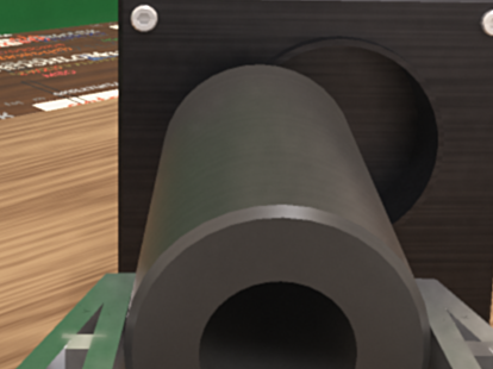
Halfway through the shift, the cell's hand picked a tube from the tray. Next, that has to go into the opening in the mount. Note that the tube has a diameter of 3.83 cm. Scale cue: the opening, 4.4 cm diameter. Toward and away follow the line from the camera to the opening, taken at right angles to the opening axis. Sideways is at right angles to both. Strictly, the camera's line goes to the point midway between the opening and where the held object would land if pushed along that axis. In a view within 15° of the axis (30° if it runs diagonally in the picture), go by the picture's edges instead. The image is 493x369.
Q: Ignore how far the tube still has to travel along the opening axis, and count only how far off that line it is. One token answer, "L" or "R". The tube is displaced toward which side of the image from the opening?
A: L
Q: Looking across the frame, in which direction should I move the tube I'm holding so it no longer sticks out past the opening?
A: To the right.
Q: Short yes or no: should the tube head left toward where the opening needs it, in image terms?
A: No
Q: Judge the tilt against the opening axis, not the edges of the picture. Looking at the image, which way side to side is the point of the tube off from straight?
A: Right
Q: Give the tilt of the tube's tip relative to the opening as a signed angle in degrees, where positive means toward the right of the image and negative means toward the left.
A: +4°
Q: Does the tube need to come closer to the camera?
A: No.
